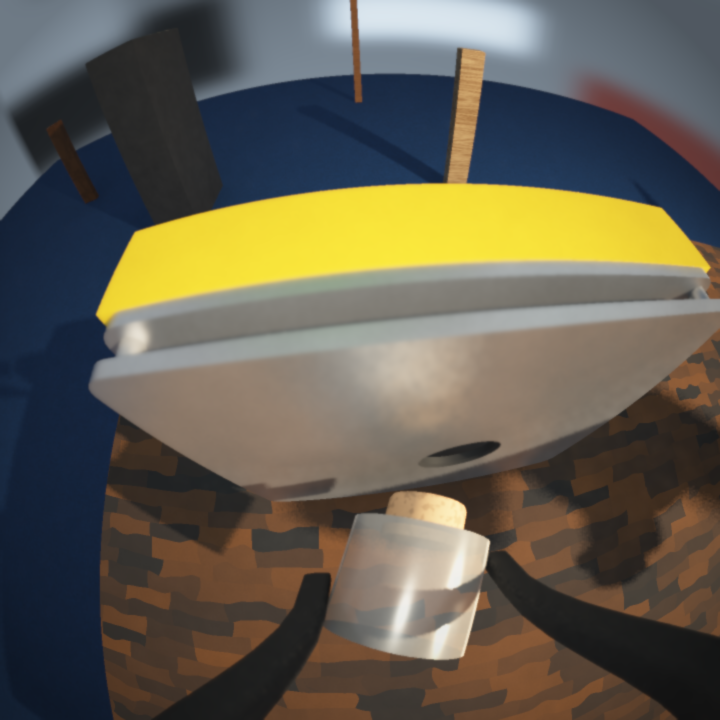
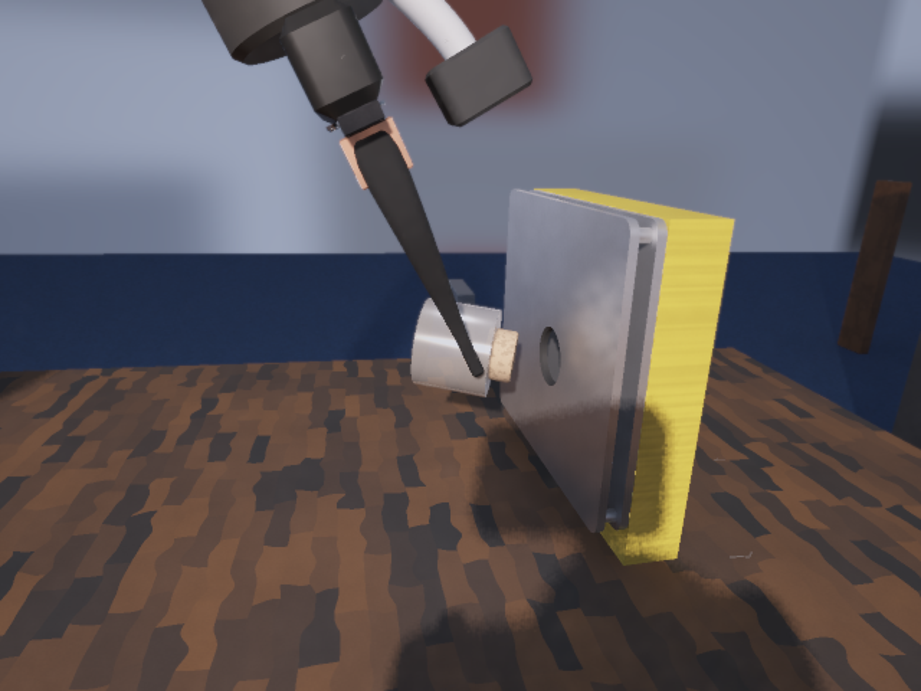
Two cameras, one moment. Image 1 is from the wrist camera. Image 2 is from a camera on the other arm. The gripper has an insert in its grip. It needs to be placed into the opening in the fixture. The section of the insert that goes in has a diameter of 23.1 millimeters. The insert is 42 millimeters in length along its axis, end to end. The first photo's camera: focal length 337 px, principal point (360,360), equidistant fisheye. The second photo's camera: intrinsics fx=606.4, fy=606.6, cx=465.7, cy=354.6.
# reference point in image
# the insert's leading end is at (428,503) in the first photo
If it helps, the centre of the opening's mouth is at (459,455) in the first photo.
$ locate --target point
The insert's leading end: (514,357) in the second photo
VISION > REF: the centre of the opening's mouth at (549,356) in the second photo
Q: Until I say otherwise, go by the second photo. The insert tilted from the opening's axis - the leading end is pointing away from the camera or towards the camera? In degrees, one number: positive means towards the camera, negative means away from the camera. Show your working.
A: If it were straight, the insert would be seen about 73° from end-on
It's seen about 92° from end-on
Its rear end leans 92 - 73 = 19° away from the camera, so its leading end points towards the camera
Answer: +19
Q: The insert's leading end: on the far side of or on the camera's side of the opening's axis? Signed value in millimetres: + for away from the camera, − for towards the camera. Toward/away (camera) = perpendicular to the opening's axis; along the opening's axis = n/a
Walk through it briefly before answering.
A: The second photo: leading end at (514,357), opening at (549,356)
The first photo: leading end at (428,503), opening at (459,455)
Let g be the gap along the axis, d the offset away from the second photo's camera, and s the offset downward in the second photo
s ≈ -0.2 mm
In the second photo it looks 15.5 mm out along the axis: 0.94 g + 0.35 d = 15.5
In the first photo it looks -11.8 mm across the axis (right is positive): -1.0 d + 0.07 s = -11.8
Solving: g = 12.1 mm, d = 11.8 mm
Answer: +11.8
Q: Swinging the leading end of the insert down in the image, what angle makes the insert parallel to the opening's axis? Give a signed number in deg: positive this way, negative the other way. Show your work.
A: Leading end at (514,357)
30 mm back along its center line: (448,345)
If it were straight, that would be at (447,360)
The difference has a component of 15.6 px up in the image
At about 2.27 px/mm, that's 15.6 / 2.27 = 6.9 mm
Its rear end leans asin(6.9 / 30) = 13° that way, so its leading end points down in the image
Answer: -13
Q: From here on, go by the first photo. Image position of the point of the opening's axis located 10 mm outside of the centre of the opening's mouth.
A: (466,487)
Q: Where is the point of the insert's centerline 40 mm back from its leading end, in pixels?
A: (393,634)
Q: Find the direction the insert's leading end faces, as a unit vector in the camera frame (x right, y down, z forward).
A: [0.28, -0.77, 0.57]
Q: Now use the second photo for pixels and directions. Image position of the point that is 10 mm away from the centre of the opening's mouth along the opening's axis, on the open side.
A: (527,357)
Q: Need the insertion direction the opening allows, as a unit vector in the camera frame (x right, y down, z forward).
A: [0.98, -0.05, 0.22]
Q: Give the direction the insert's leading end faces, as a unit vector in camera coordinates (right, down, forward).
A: [0.98, 0.18, -0.11]
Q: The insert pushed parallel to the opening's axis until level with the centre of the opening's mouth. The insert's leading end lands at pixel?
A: (540,356)
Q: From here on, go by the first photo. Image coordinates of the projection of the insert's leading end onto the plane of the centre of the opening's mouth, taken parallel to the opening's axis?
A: (421,464)
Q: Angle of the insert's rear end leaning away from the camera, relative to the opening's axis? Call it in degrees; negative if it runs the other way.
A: -12
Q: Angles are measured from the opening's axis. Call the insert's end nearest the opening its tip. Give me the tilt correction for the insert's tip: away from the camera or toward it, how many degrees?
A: Toward the camera, 12°
